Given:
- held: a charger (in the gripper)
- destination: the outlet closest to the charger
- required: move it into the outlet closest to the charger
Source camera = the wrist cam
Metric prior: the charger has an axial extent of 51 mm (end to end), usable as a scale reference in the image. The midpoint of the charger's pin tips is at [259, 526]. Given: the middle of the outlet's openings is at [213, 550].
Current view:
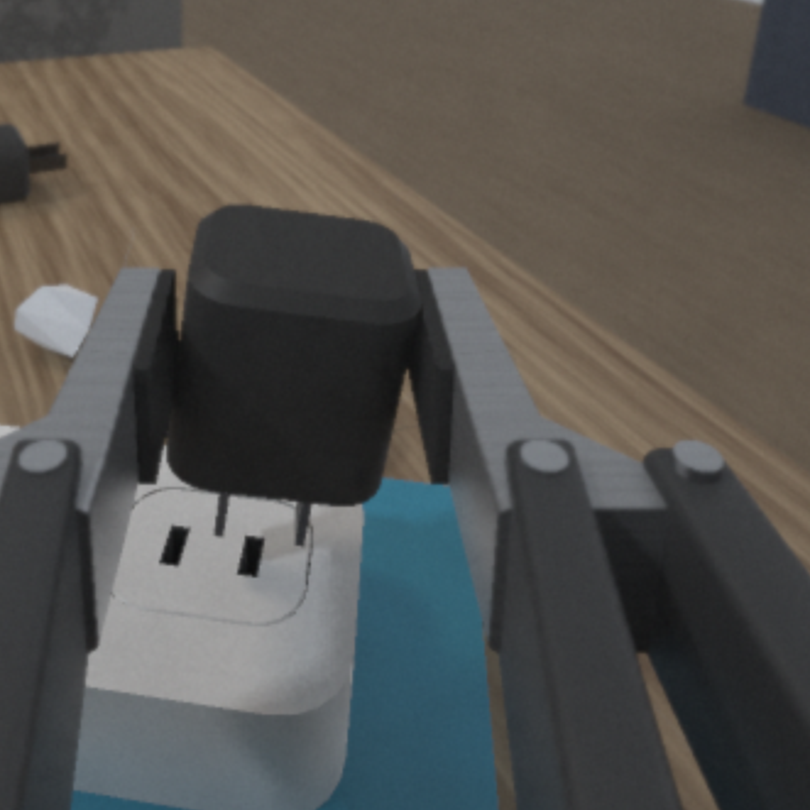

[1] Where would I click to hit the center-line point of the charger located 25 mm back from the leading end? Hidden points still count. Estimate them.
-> [281, 399]
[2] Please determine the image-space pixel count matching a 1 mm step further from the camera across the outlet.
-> 4.9
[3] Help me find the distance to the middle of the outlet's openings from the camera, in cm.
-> 16.9 cm
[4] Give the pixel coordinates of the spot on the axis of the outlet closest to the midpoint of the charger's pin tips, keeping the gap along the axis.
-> [213, 516]
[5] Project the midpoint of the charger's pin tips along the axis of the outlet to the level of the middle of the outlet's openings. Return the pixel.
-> [257, 561]
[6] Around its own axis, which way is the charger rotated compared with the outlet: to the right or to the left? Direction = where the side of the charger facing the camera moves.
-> right
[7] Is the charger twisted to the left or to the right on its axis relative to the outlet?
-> right
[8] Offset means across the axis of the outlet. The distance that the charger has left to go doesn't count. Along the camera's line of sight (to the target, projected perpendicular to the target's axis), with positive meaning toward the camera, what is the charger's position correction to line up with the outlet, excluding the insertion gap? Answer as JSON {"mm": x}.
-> {"mm": -2.0}
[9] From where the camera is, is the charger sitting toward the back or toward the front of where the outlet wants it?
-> front
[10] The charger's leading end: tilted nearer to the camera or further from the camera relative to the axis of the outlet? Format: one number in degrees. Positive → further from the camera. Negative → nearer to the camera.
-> 3
